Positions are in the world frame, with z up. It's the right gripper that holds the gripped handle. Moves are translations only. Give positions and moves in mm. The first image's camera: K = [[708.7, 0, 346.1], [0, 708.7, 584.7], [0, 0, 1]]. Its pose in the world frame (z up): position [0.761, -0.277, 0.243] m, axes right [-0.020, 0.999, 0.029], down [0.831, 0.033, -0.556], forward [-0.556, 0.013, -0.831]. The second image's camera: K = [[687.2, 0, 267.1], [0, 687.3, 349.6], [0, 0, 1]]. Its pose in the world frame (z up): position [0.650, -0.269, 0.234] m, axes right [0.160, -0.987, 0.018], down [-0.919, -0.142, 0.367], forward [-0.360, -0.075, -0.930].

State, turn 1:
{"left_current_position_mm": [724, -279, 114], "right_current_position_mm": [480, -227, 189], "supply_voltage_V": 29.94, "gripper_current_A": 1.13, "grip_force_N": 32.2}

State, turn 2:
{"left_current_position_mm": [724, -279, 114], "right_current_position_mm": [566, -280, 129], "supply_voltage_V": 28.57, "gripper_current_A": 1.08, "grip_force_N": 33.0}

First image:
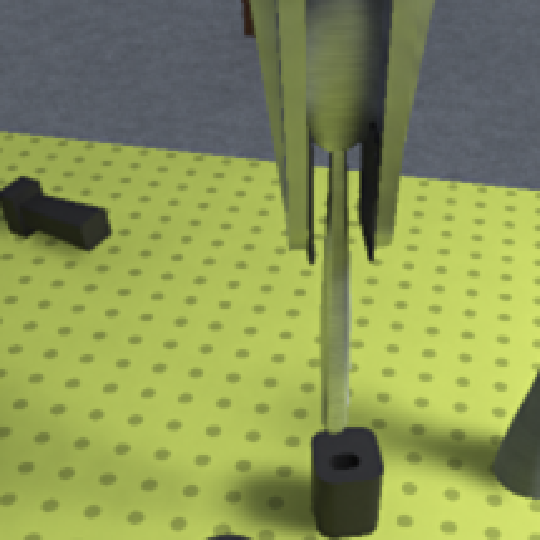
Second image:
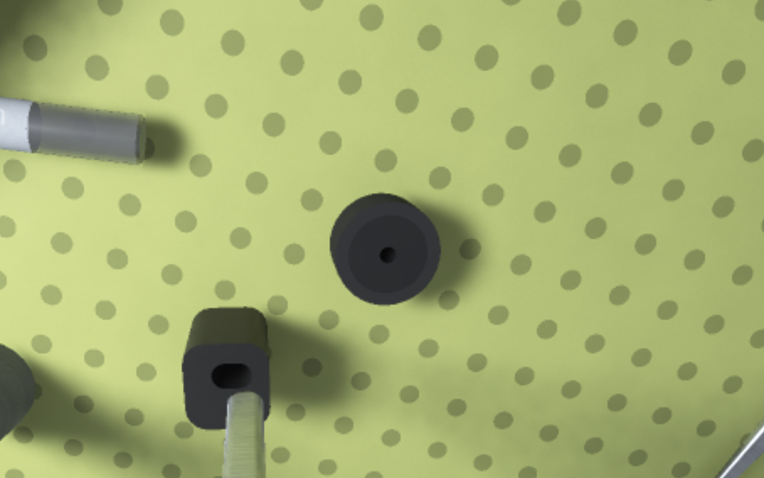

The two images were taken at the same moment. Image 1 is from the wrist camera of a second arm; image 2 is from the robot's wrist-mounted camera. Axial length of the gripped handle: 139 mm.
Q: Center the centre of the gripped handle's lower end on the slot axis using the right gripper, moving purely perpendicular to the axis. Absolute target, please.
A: [563, -276, 129]
